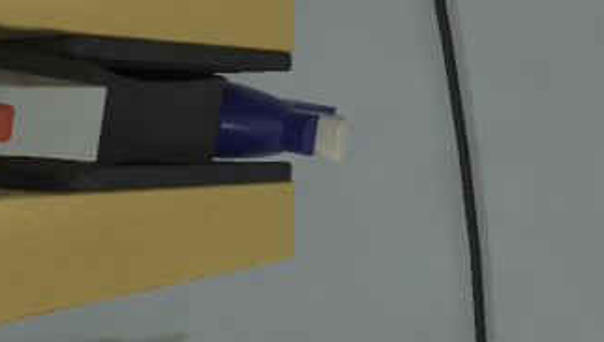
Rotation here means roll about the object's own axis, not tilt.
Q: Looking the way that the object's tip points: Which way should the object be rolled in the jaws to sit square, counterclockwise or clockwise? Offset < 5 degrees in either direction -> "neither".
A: counterclockwise
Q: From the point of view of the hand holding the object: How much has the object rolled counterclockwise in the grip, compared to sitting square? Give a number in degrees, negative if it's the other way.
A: -9
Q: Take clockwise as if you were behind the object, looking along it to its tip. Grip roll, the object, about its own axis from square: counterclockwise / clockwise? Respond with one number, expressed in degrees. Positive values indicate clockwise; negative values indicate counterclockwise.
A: 9
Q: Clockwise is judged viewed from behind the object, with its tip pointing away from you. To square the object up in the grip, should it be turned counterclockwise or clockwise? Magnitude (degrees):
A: counterclockwise, 9 degrees
